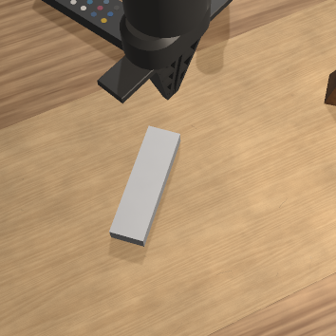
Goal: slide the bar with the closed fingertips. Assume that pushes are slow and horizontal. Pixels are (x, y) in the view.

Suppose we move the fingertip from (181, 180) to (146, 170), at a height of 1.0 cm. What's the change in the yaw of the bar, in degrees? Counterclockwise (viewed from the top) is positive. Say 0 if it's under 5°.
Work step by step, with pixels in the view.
In the view, it goes mostly left.
The center of mass is at (146, 184).
The push's line passes above the center of mass.
Pushing left, above the center of mass, turns it counterclockwise.
Answer: 22
